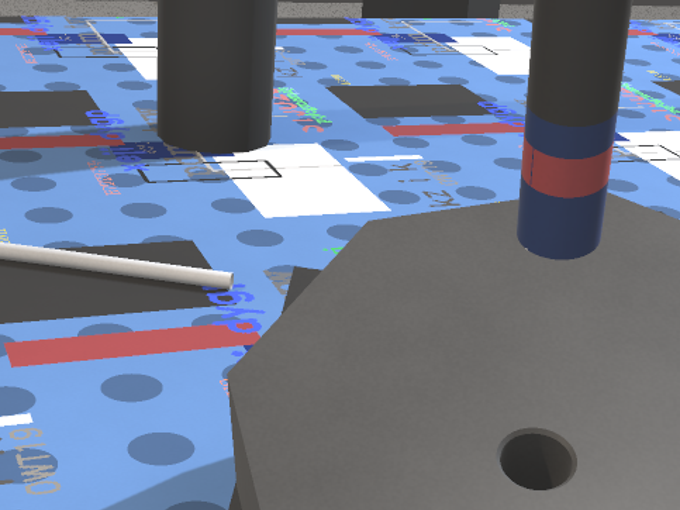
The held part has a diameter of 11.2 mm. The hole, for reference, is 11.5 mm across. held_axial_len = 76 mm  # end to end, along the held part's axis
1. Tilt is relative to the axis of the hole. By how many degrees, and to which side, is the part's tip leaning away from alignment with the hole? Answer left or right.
4 degrees, right
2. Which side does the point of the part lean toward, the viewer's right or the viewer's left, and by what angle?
The viewer's right, 4°
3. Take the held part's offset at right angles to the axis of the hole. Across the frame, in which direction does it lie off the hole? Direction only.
left
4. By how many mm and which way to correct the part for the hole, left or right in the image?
3 mm right
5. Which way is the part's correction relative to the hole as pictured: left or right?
Right
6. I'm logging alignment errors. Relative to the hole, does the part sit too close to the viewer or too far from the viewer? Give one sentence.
It sits too far from the viewer.
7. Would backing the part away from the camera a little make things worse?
Yes
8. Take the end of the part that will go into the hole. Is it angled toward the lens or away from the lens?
Toward the lens
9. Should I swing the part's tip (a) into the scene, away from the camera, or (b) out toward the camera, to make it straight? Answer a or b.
a
